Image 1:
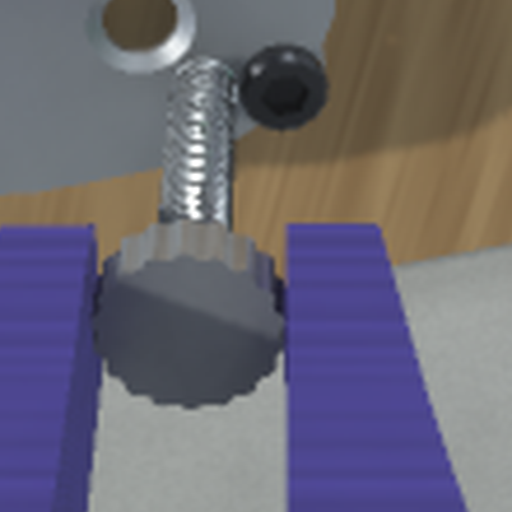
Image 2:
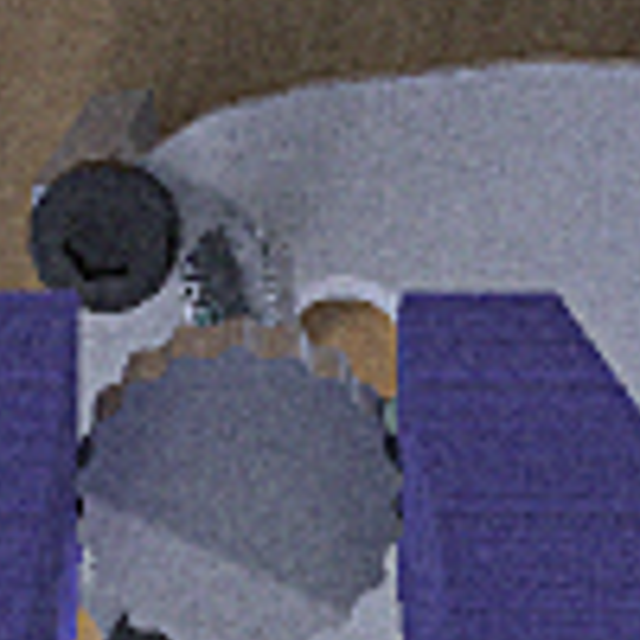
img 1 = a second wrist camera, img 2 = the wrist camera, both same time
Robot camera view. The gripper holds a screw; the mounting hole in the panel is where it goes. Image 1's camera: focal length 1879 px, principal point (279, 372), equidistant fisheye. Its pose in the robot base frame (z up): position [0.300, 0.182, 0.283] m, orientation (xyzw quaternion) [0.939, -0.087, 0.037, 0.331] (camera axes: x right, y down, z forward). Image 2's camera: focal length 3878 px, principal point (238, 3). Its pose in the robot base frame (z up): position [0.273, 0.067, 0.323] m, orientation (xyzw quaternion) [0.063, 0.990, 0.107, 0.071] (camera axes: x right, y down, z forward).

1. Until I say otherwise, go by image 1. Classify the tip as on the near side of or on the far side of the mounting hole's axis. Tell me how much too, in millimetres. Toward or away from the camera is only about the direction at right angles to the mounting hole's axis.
Far side, 5 mm

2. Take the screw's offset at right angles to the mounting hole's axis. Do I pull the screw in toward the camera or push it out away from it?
Pull it in toward the camera, 5 mm.

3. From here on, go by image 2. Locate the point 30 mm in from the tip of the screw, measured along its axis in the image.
(238, 504)

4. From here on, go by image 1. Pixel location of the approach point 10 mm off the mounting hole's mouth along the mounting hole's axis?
(150, 91)

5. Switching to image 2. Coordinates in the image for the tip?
(238, 271)

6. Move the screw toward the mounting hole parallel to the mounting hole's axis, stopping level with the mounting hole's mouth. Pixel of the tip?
(243, 260)

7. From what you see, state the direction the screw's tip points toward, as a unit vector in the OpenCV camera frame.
[0.00, -0.21, 0.98]

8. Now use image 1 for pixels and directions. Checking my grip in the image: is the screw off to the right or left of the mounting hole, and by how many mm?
Right, 4 mm

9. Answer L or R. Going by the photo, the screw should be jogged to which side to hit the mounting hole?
L

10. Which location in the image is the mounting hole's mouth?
(140, 24)

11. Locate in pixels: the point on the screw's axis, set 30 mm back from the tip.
(188, 333)

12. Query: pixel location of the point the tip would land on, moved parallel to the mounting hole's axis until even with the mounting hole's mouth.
(202, 74)

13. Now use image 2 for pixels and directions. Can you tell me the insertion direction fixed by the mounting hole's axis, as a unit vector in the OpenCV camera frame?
[0.13, -0.22, 0.97]

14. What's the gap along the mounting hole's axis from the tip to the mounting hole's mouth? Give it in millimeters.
2 mm

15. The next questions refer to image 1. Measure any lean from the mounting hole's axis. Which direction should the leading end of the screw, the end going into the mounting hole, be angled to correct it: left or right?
left

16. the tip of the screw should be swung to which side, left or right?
left

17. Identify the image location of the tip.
(204, 85)

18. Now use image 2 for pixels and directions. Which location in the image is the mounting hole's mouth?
(342, 362)

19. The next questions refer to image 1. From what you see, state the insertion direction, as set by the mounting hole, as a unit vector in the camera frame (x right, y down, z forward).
[-0.13, -0.62, 0.78]

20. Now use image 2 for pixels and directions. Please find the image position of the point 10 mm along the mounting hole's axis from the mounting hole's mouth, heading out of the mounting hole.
(318, 437)

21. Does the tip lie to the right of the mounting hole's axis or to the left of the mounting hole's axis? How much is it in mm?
Left, 6 mm

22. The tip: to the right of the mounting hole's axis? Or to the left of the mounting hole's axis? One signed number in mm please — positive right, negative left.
-6
